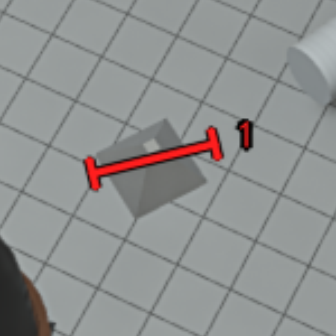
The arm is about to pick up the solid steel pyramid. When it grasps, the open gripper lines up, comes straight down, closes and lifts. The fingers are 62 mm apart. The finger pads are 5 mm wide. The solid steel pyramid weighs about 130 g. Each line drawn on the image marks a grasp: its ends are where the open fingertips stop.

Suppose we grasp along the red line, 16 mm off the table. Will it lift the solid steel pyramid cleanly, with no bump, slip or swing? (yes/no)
no
